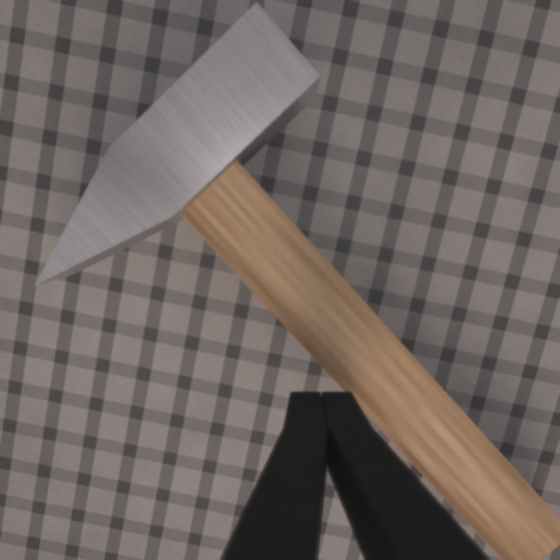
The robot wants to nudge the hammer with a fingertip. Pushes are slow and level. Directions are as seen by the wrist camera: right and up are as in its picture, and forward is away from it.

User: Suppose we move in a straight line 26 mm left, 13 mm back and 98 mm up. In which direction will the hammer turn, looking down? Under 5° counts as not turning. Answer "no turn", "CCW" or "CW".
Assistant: CCW
